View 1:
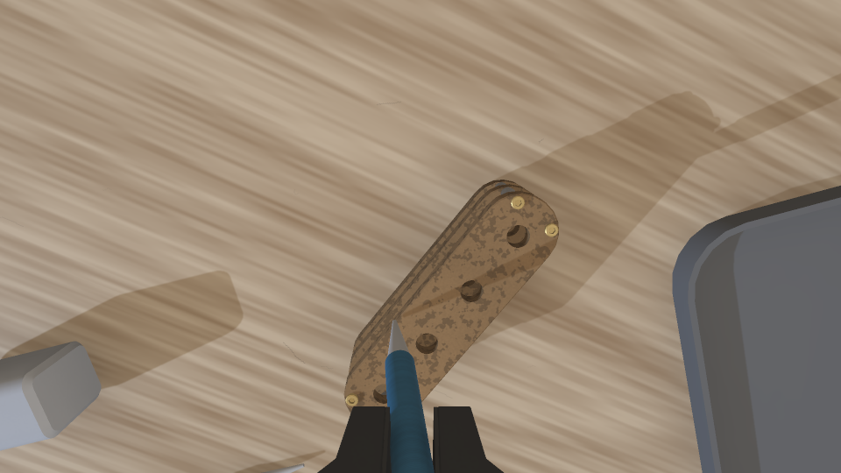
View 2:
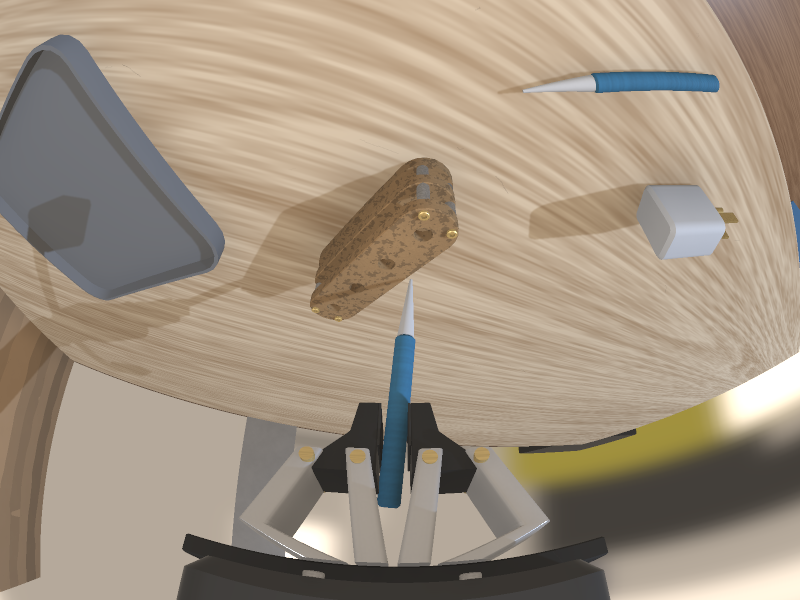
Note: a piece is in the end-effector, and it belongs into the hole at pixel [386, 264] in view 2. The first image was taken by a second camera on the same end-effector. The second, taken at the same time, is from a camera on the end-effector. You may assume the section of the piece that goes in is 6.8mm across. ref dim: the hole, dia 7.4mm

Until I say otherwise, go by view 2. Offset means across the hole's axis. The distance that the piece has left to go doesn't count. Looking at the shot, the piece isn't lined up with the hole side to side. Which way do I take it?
Left
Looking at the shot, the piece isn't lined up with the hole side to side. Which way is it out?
Right
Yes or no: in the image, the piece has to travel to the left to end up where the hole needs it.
Yes
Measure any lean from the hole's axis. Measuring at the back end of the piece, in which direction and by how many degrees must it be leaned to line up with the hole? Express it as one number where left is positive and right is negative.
-4°
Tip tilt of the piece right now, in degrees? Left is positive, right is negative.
-4°
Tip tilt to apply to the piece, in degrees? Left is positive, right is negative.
+4°
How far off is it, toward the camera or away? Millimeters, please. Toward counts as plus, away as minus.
-8 mm
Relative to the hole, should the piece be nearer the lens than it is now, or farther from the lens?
Nearer
